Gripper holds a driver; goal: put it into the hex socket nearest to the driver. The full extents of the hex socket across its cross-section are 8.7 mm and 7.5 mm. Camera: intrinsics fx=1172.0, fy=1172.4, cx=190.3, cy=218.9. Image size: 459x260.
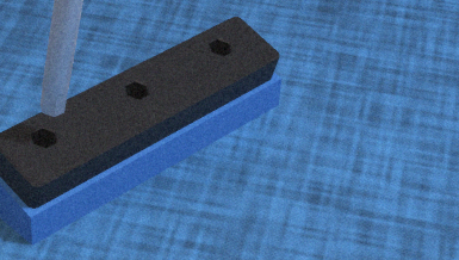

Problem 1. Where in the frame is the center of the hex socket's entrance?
(44, 137)

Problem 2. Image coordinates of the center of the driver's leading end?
(52, 109)

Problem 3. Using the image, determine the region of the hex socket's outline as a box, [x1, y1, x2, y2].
[32, 127, 56, 146]

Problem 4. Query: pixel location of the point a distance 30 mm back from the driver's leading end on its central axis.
(63, 36)

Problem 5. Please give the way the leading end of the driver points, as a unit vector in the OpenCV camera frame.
[-0.20, 0.67, 0.72]

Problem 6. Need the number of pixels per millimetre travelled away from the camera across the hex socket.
2.3

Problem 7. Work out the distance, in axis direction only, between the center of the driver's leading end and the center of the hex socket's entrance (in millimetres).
13.4 mm

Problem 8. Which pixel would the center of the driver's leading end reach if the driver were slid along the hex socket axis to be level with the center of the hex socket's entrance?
(47, 136)

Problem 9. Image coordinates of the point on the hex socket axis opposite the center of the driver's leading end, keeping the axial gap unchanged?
(48, 109)

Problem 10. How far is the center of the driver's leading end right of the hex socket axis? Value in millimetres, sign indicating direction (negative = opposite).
1.0

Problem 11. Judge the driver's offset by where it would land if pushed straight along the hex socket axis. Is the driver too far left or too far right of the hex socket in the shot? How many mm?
Right, 1.0 mm

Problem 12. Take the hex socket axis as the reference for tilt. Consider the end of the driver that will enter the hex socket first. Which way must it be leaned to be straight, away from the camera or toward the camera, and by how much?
Away from the camera, 5°

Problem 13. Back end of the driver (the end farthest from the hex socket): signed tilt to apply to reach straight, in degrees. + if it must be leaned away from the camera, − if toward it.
-5°

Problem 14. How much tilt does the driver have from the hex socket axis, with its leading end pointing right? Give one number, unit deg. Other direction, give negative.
1
